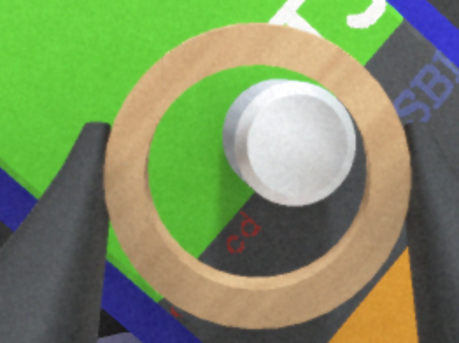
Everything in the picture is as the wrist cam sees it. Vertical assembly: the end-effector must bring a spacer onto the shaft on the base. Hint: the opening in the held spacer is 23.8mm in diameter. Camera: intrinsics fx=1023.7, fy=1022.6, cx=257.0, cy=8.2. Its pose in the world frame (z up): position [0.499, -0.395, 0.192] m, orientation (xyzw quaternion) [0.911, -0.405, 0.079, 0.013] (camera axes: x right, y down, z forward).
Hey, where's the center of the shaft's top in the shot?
[297, 144]
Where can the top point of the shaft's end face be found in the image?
[297, 93]
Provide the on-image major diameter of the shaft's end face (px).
102 px
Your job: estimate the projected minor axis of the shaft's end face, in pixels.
99 px
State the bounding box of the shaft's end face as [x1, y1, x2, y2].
[247, 93, 347, 195]
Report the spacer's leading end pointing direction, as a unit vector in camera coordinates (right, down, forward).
[0.00, -0.04, 1.00]
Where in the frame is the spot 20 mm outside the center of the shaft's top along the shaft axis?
[339, 164]
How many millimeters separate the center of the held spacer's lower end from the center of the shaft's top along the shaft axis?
Unclear when looking along the axis: probably 0 to 6 mm. A look from the side would help.
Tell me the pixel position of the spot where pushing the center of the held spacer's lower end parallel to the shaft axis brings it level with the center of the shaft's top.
[252, 165]
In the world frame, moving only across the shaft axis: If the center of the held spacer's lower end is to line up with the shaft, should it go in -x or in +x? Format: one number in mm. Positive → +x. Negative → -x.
+5.2
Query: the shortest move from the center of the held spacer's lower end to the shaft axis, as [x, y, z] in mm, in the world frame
[5.2, -2.4, 0.0]
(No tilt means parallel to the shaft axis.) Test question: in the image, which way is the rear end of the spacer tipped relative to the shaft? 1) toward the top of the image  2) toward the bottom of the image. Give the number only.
2
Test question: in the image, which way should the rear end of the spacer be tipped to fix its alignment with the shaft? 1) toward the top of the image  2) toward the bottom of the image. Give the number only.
1
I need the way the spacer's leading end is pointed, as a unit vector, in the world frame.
[0.17, -0.06, -0.98]
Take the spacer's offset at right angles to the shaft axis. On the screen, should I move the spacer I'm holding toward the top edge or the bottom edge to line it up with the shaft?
top
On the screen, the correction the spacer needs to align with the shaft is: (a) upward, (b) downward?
(a) upward
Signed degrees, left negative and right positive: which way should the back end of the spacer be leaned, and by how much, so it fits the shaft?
+8.9°
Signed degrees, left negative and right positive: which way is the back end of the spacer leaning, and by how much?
-8.9°
